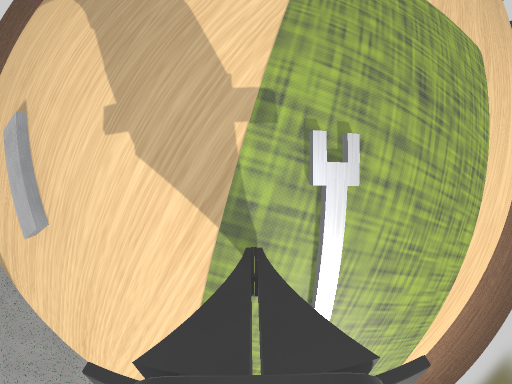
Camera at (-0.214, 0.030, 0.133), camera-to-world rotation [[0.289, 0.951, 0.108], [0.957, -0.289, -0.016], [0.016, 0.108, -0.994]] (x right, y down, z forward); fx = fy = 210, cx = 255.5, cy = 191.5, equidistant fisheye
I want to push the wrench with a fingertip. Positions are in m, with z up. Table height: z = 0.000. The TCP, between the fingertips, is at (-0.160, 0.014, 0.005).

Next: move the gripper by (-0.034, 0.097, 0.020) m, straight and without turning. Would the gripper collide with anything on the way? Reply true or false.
false

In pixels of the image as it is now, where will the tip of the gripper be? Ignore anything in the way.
(391, 165)
